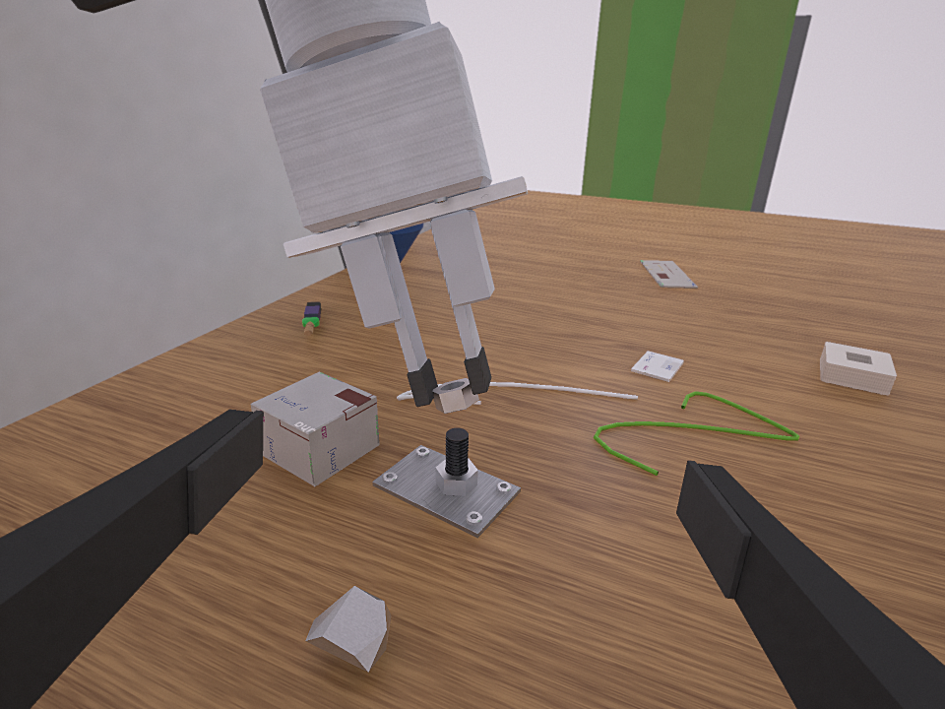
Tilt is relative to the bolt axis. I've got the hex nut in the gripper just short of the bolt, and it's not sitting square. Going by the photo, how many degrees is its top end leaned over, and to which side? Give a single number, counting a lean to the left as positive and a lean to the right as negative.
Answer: 16°

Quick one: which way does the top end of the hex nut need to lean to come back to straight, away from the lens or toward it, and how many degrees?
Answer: Toward the lens, 14°

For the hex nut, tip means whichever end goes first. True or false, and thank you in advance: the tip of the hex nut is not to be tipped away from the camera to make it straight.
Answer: False

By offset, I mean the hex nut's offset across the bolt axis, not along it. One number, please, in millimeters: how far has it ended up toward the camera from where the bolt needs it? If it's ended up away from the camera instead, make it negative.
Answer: -1.7 mm

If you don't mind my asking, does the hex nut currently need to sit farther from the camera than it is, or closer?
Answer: closer
